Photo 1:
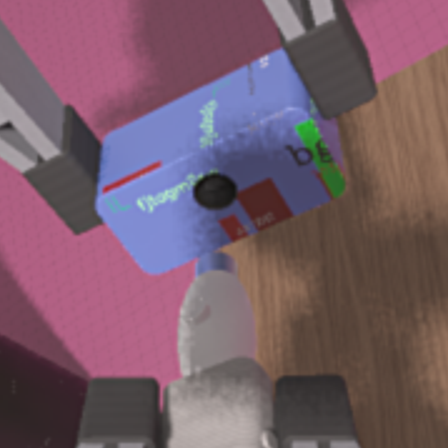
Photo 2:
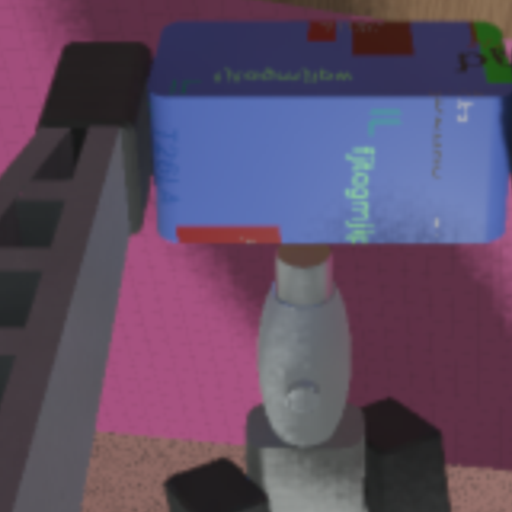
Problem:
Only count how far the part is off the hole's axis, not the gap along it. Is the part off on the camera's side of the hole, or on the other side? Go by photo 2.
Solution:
the other side

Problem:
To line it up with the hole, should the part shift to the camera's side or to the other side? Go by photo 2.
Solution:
the camera's side

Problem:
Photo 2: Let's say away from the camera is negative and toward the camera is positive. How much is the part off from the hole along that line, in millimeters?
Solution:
-5.4 mm

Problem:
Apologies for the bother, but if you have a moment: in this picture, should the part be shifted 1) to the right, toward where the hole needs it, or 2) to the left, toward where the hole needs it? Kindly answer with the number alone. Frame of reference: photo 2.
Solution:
1
